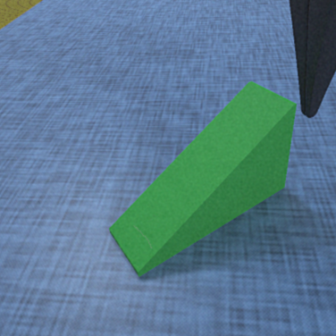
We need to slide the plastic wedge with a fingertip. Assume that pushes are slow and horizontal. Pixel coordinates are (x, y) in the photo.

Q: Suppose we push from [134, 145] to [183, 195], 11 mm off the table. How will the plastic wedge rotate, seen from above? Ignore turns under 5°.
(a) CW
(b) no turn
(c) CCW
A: c
